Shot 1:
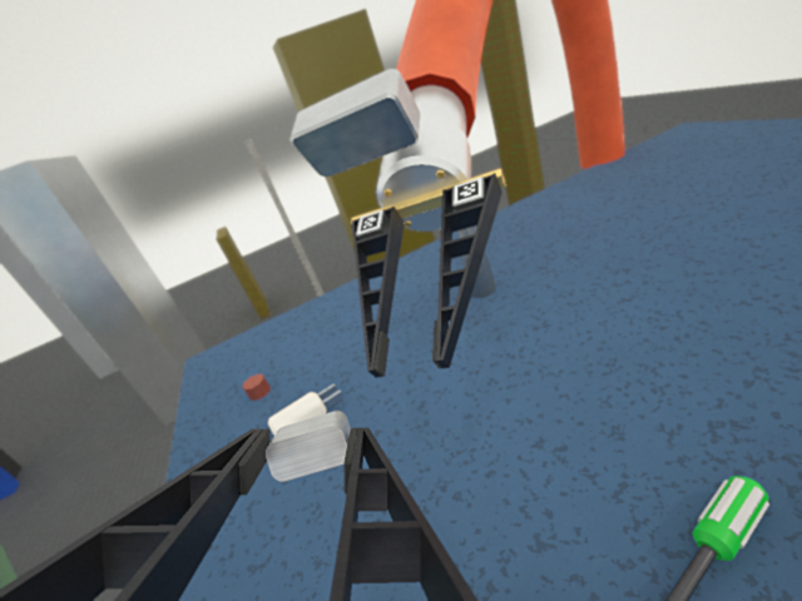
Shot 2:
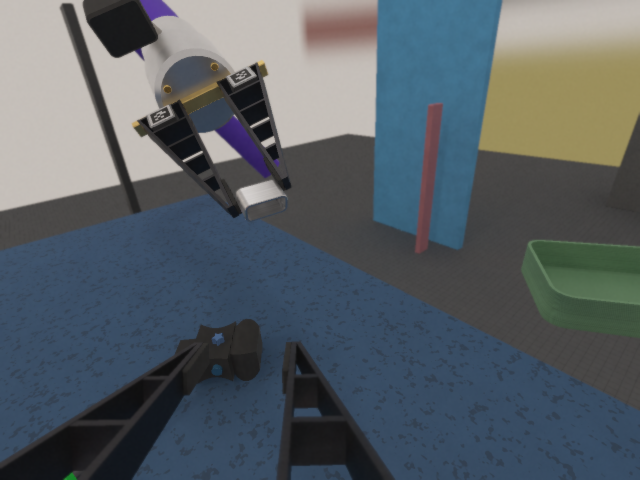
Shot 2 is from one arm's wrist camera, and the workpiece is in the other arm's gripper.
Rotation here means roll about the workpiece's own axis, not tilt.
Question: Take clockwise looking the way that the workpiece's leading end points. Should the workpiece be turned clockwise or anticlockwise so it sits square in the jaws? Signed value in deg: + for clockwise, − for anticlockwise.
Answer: 16
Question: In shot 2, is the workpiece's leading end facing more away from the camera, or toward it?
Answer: toward
